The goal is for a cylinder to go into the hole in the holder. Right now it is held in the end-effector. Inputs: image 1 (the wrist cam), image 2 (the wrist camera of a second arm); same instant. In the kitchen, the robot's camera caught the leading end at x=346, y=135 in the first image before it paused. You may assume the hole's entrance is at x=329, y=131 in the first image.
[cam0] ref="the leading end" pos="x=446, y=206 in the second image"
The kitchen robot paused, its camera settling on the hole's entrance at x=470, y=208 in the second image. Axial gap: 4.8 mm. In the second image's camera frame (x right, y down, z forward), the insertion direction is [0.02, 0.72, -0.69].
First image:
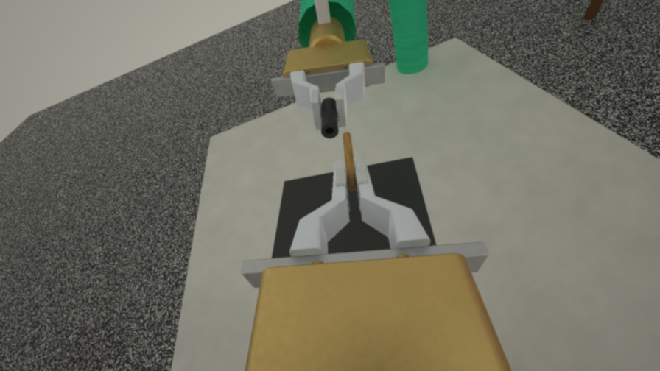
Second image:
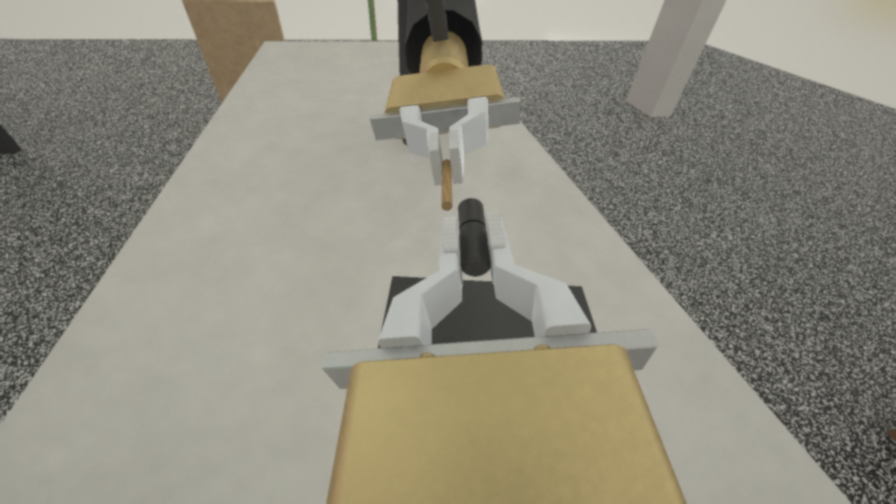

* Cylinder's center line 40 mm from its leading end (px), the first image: x=351, y=181
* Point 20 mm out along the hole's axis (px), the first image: x=330, y=149
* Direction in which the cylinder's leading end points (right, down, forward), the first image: [-0.03, -0.79, 0.61]
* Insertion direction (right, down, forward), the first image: [-0.02, -0.72, 0.69]
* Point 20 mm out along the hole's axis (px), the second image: x=468, y=183
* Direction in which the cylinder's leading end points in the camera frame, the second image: [0.01, 0.65, -0.76]
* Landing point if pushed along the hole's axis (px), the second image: x=447, y=212
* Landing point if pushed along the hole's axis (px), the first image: x=346, y=131

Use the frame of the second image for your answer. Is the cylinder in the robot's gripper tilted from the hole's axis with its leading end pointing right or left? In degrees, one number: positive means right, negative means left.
0

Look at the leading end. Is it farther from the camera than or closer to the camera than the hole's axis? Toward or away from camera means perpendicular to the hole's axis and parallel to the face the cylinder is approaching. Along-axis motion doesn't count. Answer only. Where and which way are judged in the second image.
Farther

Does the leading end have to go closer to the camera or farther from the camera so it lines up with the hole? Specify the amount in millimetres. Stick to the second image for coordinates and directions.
Closer, 1.9 mm

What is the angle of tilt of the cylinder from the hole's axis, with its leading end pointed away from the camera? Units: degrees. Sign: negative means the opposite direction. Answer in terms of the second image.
-6

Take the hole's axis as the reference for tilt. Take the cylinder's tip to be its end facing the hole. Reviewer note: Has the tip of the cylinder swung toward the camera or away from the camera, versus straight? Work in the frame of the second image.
The tip has swung 6° toward the camera.

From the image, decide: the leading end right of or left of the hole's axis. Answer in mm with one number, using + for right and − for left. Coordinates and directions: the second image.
-11.4

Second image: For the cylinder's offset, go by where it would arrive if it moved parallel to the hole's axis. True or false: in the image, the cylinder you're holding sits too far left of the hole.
True
